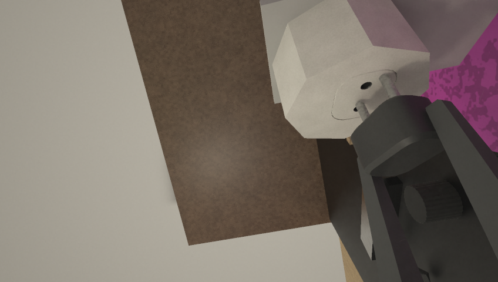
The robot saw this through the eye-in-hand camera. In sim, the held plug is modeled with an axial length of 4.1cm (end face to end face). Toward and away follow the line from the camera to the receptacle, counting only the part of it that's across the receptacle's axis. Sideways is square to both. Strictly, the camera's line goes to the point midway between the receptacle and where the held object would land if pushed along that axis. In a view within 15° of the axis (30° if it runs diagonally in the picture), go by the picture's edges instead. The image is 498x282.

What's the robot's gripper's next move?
Swing the held plug's tail end 2.0° further from the camera, pivoting on its tip. Twist it 25.6° anticlockwise, as seen from its tail end. Shift the held plug 5.0 mm to the left and 3.8 mm further from the camera. Then push it straight in.
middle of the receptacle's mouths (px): (362, 97)
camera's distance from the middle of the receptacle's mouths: 14.7 cm
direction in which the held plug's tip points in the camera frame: [-0.12, -0.83, 0.54]

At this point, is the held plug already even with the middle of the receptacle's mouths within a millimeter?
yes
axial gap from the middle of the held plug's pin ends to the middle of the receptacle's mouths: 0.6 mm
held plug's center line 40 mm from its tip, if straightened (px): (404, 160)
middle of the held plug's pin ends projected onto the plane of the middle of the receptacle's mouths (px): (369, 89)
